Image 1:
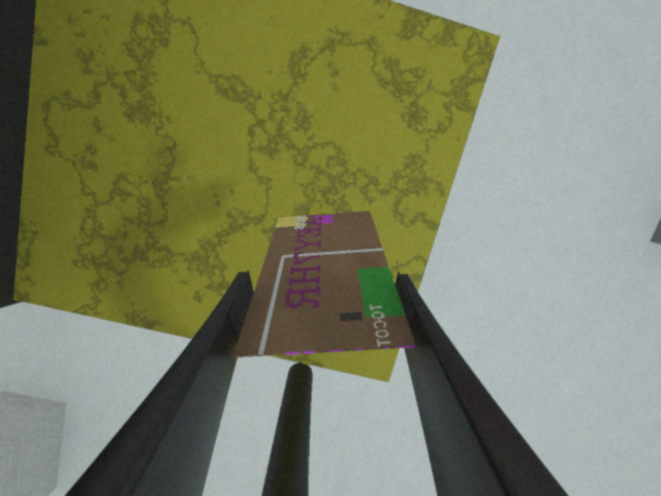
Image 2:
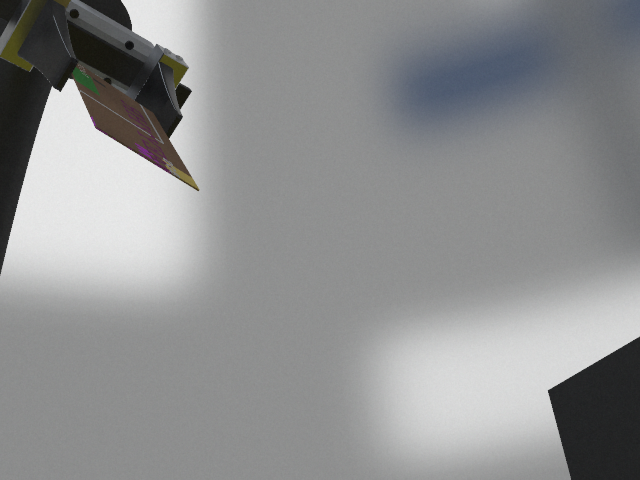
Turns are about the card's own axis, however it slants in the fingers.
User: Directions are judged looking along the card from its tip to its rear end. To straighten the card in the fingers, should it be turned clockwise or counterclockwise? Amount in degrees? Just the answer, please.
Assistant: 6° counterclockwise

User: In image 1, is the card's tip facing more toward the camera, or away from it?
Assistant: away

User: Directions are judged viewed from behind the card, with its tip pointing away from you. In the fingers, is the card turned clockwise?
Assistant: no

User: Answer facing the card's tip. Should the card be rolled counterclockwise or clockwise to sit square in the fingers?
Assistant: counterclockwise

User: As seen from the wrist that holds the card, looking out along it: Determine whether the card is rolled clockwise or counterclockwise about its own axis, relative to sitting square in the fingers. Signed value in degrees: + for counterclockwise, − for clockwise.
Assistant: 6
